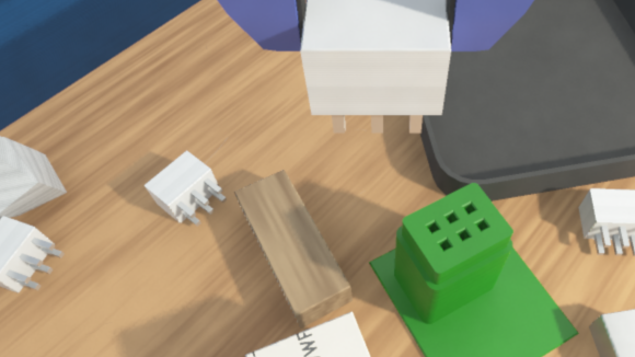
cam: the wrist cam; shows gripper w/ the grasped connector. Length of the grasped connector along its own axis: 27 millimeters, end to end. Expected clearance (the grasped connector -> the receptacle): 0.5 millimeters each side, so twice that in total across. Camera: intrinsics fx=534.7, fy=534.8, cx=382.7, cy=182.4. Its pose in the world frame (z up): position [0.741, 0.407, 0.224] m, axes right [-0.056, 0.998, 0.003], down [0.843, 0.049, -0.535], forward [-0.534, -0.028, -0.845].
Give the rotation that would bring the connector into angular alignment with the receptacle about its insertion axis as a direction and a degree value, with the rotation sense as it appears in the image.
anticlockwise 30 deg

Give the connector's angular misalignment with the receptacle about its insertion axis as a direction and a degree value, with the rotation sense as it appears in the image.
clockwise 30 deg

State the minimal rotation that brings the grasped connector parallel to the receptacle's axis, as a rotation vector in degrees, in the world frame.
[0, 0, 0]

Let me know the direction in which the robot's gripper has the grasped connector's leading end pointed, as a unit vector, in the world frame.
[0.00, 0.00, -1.00]

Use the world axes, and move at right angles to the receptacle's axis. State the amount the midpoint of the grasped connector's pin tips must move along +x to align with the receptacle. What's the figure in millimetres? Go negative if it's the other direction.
-17

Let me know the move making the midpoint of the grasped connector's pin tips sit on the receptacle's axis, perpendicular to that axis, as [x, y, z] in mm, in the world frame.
[-17.4, 27.5, 0.0]

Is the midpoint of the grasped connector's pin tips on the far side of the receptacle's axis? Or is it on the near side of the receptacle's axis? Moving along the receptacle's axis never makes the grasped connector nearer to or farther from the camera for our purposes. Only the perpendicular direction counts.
Near side

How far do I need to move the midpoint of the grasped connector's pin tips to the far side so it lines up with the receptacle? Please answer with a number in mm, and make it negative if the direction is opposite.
20

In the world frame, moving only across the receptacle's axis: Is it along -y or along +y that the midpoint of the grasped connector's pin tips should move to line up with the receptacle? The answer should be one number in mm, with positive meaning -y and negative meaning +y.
-27

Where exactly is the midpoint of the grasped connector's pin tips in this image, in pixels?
[377, 113]

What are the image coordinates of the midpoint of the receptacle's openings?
[457, 225]

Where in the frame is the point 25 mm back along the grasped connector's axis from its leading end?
[376, 22]

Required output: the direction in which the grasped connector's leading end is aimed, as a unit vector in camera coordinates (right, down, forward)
[0.00, 0.53, 0.85]

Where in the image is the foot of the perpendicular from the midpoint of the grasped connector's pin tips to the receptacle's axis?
[500, 60]

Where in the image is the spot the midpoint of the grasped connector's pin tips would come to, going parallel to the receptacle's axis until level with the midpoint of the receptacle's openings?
[378, 266]
